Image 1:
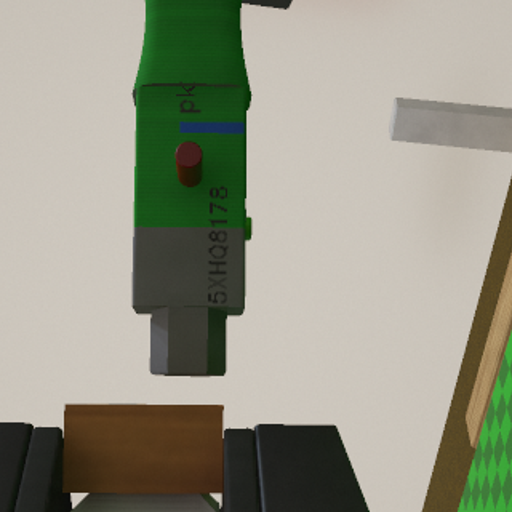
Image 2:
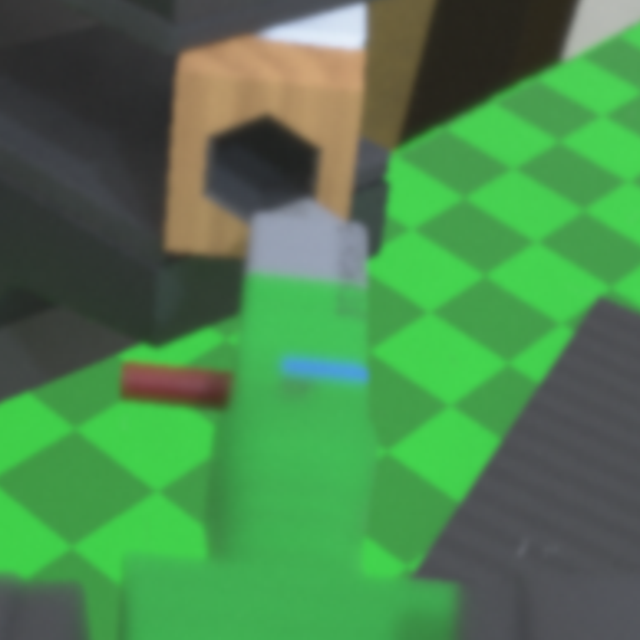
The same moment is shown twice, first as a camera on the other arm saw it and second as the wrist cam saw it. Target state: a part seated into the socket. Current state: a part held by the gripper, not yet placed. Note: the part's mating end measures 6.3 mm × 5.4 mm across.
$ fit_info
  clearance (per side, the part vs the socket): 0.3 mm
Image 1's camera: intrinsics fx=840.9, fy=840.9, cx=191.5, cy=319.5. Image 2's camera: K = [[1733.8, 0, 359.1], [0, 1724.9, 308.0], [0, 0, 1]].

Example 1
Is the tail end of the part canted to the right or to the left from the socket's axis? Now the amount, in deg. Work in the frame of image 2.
Right, 1 degree
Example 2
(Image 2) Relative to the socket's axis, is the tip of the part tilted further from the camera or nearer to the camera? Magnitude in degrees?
Nearer, 1 degree
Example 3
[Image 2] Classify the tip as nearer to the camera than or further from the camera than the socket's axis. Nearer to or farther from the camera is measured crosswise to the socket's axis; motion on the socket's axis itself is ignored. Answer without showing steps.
Further
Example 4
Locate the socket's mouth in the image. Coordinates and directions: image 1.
[148, 404]
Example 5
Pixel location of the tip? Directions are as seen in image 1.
[187, 375]
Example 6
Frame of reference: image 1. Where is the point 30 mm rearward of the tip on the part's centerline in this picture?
[193, 24]
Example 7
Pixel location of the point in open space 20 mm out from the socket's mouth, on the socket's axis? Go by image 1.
[150, 155]
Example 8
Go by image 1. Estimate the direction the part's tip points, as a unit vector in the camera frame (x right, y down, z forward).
[-0.01, 0.99, -0.11]
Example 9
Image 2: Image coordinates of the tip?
[303, 243]
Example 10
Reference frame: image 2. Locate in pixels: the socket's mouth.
[261, 172]
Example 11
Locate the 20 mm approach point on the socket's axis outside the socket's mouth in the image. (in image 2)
[238, 356]
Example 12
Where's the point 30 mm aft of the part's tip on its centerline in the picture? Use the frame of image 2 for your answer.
[284, 584]
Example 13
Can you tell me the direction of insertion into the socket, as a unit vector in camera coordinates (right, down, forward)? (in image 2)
[0.01, -0.51, 0.86]
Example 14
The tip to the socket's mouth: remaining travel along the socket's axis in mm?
2.4 mm
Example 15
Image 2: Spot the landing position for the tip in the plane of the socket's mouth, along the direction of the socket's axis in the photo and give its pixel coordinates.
[304, 224]
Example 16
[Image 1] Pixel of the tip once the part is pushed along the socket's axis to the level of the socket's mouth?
[187, 404]
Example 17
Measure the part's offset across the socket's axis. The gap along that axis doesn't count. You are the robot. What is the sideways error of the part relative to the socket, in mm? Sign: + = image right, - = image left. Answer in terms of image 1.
+3.2 mm
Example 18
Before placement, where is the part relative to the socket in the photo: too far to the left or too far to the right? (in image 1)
It's too far to the right.
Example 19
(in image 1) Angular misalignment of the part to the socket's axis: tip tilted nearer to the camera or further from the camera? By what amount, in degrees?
Nearer, 1 degree
